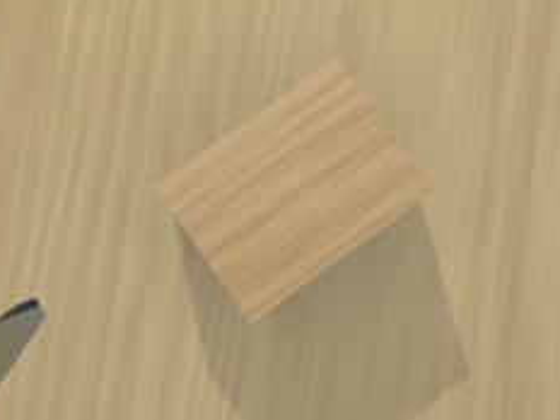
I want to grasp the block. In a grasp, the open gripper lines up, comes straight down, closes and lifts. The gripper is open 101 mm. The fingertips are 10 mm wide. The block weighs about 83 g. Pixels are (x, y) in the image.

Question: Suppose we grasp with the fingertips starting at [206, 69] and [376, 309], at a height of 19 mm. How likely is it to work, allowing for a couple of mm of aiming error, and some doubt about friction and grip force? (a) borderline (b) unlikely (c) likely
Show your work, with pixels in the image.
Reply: Way in: clear.
The fingers overlap it by 16 mm from their tips.
Width at the pads: 53 mm
Once gripped, the pads press on it head-on.
Weight: about 83 g
Center of mass: [293, 189], 1 mm horizontally from the middle of where it's gripped
The pads can hold that.
Answer: c
